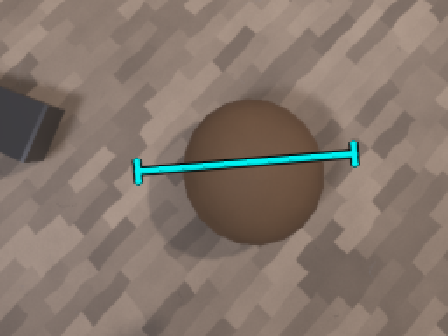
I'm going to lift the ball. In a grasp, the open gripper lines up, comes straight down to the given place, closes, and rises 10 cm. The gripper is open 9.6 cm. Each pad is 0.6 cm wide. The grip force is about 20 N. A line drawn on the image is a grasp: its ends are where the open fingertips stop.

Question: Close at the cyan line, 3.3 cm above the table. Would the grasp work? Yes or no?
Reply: Yes
